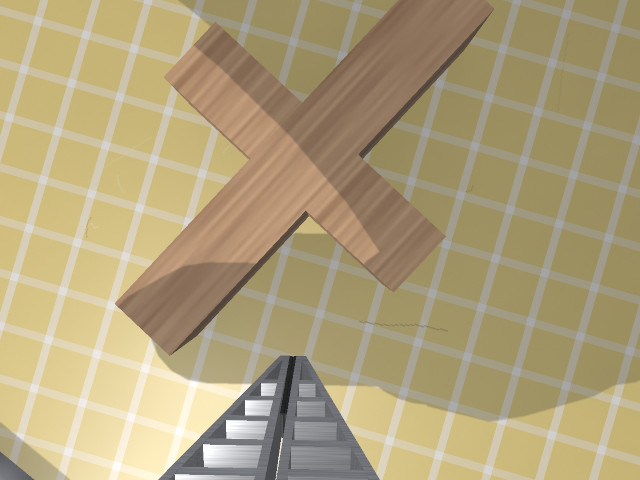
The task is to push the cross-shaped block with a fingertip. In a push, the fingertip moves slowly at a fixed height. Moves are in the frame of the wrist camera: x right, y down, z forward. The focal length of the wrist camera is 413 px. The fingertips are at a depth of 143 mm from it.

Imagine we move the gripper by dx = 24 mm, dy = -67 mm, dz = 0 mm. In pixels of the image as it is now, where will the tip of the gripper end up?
(361, 172)

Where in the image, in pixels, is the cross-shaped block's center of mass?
(306, 164)

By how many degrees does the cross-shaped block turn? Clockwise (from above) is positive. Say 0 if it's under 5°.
-23
